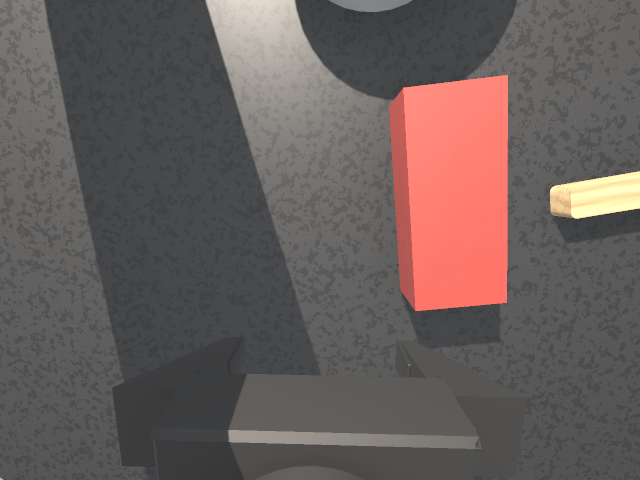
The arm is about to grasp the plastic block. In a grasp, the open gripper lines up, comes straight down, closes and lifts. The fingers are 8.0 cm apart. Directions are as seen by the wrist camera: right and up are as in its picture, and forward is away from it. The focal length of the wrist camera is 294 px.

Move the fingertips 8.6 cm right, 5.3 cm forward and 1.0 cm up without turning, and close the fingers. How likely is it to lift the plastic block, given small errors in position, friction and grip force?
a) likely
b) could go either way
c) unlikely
c
